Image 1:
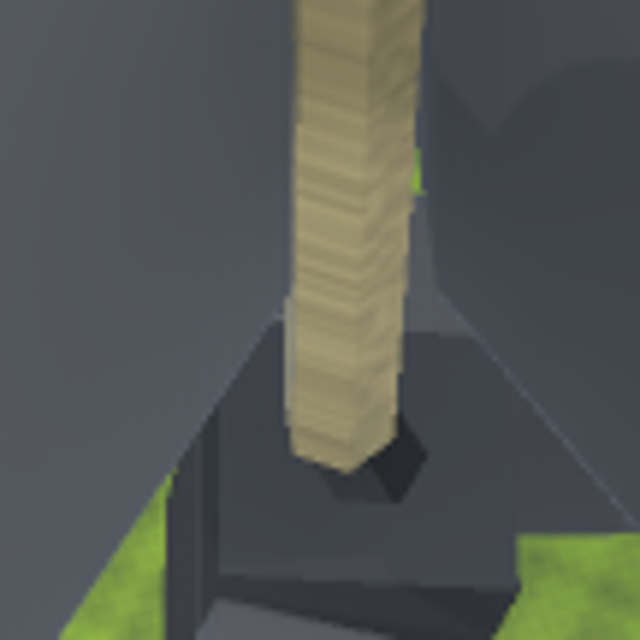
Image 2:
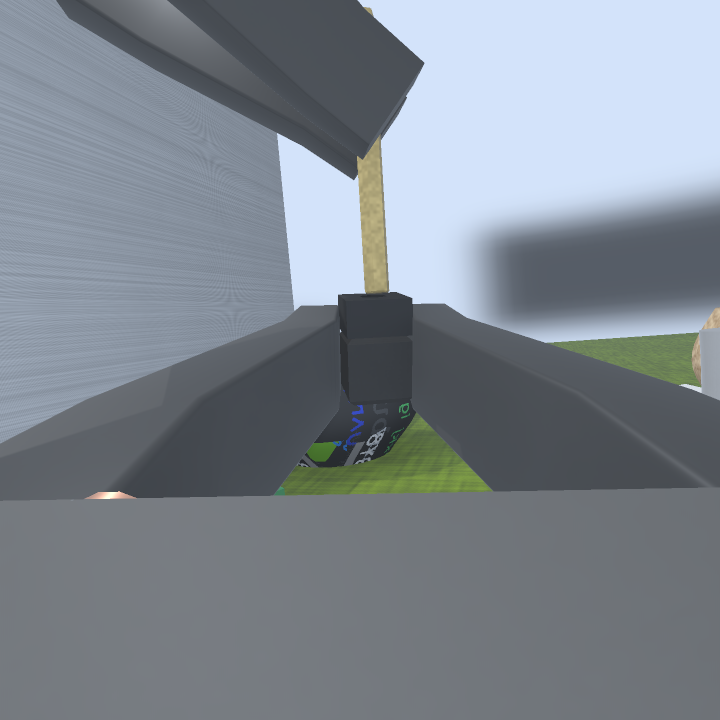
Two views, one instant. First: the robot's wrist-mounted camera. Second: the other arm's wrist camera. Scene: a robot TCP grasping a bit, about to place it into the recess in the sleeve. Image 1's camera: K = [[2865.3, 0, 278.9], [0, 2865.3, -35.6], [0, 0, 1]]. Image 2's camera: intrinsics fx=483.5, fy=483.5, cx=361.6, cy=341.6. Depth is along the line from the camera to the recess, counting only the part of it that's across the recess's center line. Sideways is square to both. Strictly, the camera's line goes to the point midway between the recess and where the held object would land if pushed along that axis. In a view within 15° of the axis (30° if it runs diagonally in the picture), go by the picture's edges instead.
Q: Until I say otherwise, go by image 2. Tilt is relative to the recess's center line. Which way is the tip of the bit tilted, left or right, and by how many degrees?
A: Right, 2 degrees

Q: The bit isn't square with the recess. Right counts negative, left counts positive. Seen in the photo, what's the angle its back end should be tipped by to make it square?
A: -2°

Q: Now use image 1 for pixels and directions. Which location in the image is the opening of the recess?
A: (366, 451)

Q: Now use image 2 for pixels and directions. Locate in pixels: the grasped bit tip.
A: (377, 293)

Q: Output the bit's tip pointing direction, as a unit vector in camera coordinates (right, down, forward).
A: [0.06, 1.00, 0.04]

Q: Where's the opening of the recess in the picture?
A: (373, 296)

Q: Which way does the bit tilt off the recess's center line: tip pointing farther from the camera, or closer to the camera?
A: Closer

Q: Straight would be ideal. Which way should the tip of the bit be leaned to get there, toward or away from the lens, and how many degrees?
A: Away from the lens, 9°

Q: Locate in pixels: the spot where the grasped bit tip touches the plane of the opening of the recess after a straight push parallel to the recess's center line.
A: (377, 295)

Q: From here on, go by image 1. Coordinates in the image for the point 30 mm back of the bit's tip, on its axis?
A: (350, 112)

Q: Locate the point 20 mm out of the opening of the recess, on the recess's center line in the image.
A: (445, 259)

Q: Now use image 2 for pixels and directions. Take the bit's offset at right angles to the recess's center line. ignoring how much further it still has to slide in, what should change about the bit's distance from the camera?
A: make it closer

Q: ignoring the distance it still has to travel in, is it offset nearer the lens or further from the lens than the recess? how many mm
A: further from the lens, 1.8 mm

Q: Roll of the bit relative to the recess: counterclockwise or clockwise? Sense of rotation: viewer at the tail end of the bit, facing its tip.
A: Clockwise

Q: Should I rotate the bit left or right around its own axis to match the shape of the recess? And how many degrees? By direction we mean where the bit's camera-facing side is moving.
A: Right, 21°

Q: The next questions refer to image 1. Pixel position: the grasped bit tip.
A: (338, 423)

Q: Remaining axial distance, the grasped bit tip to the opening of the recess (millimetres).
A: 0.5 mm

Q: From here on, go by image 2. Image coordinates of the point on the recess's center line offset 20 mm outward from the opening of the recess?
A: (371, 206)

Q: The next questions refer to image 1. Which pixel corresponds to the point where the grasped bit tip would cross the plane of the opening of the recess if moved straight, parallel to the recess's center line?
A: (336, 427)

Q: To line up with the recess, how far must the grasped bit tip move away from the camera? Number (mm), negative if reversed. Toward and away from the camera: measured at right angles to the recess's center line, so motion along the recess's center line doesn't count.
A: -0.7

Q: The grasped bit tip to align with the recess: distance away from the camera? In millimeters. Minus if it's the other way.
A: -0.7
